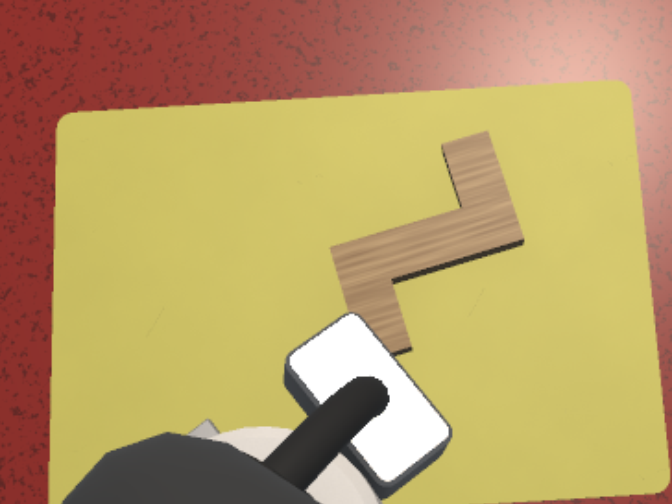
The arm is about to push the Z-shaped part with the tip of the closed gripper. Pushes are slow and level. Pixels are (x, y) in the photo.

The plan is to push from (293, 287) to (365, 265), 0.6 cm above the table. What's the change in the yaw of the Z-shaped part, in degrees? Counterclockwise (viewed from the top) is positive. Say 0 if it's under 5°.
0
